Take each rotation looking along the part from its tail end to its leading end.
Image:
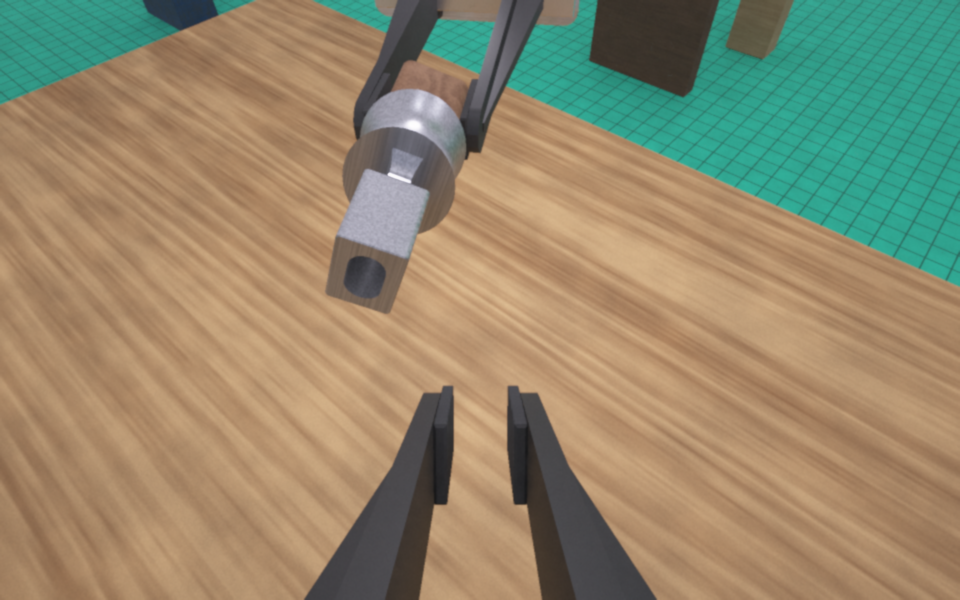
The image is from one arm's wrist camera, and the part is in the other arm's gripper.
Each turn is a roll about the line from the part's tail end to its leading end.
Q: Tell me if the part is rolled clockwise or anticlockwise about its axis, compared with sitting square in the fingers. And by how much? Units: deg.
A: Anticlockwise, 20 deg
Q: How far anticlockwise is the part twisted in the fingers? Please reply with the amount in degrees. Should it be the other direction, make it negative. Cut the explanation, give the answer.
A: 20
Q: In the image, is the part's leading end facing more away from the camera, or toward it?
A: Toward
